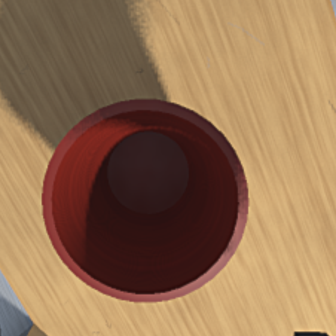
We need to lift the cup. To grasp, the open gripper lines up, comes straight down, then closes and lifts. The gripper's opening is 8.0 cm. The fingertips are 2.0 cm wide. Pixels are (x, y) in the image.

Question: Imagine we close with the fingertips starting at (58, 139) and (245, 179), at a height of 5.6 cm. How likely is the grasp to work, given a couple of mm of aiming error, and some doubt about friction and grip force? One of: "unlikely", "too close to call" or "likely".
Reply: likely
